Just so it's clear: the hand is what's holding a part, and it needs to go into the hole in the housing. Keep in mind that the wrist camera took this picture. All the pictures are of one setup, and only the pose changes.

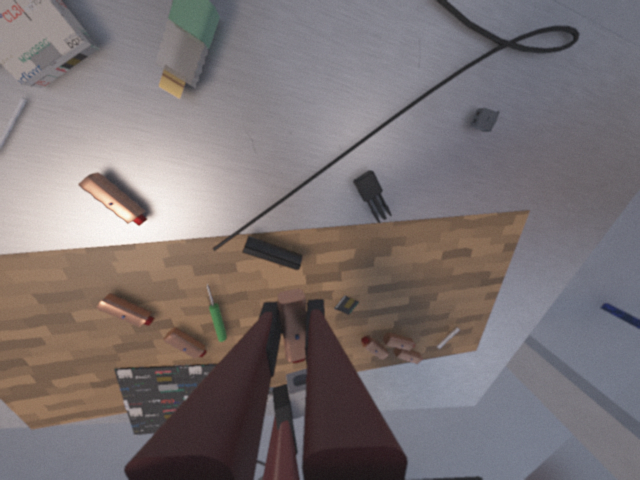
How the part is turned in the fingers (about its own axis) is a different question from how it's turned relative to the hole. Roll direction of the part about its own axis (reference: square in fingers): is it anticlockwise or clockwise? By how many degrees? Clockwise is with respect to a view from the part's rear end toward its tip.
anticlockwise, 15°

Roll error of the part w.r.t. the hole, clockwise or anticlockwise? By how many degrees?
0°

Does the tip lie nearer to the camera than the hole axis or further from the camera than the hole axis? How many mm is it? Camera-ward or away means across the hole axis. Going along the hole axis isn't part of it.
0 mm

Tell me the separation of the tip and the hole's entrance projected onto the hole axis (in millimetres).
18 mm

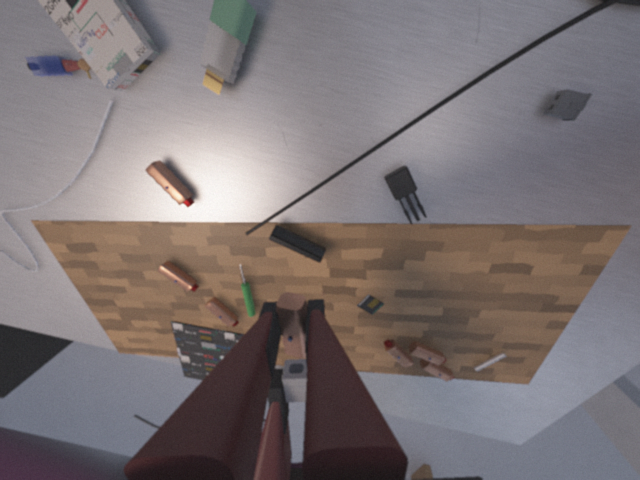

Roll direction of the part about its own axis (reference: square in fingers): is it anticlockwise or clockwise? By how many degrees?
clockwise, 18°

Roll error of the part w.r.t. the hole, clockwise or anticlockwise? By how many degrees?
clockwise, 18°

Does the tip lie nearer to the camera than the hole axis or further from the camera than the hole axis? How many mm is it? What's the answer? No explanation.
nearer, 2 mm

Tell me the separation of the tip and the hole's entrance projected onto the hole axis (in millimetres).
16 mm

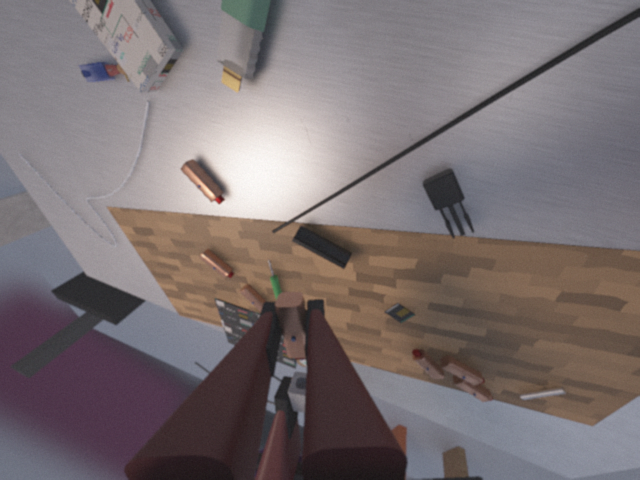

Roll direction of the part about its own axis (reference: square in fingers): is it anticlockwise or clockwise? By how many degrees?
clockwise, 5°

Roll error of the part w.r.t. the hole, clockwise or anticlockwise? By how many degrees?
anticlockwise, 8°

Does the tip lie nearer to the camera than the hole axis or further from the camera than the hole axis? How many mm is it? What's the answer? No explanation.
further, 2 mm

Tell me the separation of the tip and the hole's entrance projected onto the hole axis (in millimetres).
27 mm

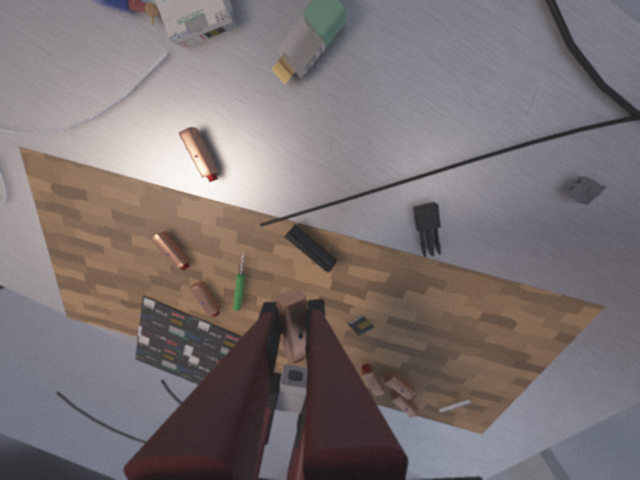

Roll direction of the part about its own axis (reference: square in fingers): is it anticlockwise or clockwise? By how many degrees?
anticlockwise, 31°

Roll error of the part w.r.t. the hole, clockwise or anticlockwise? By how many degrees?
anticlockwise, 31°

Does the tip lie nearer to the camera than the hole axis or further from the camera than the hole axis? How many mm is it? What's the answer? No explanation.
further, 1 mm

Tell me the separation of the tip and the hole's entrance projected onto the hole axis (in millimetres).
15 mm

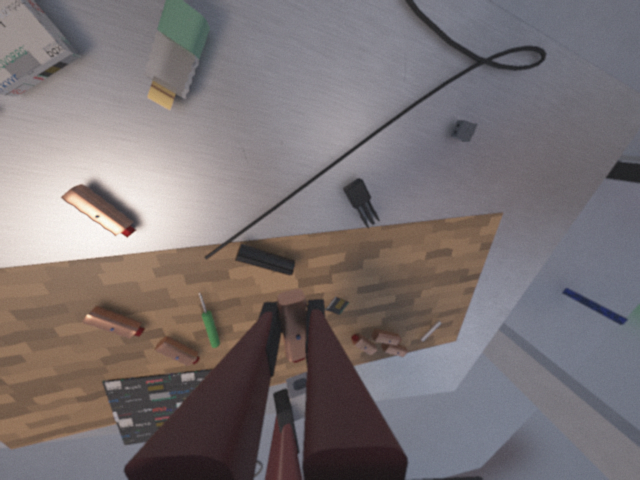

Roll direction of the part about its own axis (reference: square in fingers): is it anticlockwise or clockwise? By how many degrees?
anticlockwise, 20°

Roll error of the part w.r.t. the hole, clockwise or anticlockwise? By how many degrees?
0°

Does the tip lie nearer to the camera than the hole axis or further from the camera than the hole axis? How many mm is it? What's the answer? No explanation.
nearer, 3 mm

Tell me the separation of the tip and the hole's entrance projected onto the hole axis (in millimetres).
28 mm

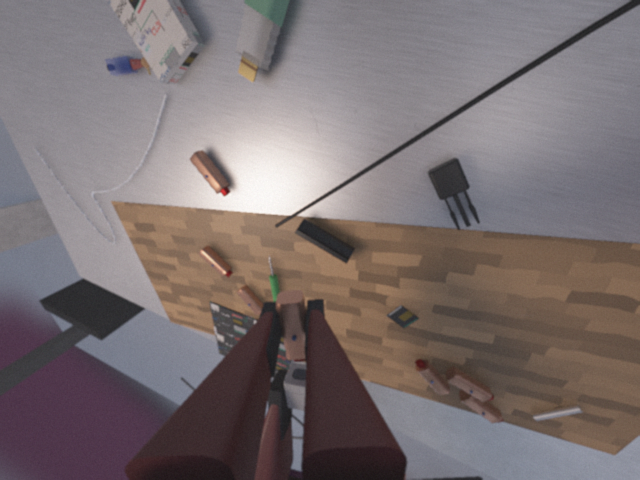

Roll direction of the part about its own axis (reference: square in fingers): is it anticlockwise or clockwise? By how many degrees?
0°

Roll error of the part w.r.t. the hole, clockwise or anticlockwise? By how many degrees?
anticlockwise, 13°

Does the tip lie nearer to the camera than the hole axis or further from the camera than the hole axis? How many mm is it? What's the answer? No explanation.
further, 3 mm

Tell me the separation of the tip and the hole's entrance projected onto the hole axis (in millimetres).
10 mm
